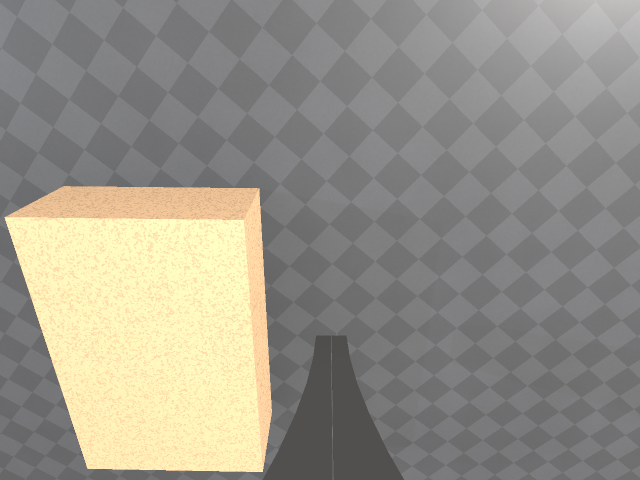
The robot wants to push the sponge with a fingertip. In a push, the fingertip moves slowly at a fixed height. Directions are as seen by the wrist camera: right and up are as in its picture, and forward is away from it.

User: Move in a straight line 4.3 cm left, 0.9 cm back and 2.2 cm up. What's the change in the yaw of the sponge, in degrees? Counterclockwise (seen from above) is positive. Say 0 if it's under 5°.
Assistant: 21

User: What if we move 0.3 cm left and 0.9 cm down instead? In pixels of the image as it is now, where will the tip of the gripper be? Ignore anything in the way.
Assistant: (323, 382)

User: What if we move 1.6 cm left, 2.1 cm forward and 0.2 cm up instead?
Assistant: (287, 334)

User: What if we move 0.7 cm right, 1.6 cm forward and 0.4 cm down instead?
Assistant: (350, 354)

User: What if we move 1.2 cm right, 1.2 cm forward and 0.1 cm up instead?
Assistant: (364, 343)
